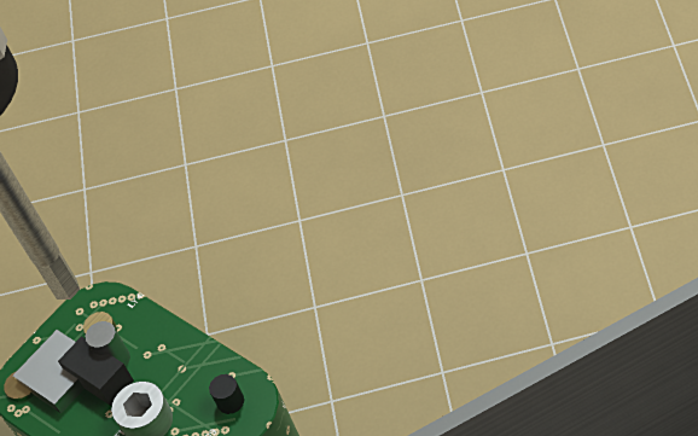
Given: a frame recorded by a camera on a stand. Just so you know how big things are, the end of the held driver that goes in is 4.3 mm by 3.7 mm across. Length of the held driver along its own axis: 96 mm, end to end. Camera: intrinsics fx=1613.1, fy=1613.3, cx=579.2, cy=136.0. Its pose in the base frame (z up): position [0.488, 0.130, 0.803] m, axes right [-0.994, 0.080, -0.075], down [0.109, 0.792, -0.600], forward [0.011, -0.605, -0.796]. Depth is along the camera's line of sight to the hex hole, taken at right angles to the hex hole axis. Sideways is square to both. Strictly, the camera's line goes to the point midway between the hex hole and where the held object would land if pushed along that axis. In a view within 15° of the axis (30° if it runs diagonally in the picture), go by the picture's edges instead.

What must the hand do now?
It's lined up and straight, so guide it straight in.
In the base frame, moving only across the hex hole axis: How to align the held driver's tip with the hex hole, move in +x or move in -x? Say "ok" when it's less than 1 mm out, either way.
ok
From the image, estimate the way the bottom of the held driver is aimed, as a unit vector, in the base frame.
[0.00, 0.00, -1.00]
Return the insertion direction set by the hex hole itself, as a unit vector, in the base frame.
[0.00, 0.00, -1.00]
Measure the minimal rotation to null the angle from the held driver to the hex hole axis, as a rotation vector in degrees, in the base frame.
[0, 0, 0]
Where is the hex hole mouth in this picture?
(137, 404)
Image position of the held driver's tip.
(67, 289)
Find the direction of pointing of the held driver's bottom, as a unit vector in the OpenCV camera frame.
[0.07, 0.60, 0.80]
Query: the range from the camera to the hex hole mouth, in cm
29.1 cm
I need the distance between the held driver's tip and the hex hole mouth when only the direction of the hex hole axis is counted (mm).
37 mm
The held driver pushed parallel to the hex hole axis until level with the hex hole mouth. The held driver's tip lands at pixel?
(138, 403)
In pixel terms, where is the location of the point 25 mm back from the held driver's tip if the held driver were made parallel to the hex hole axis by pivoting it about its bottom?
(9, 196)
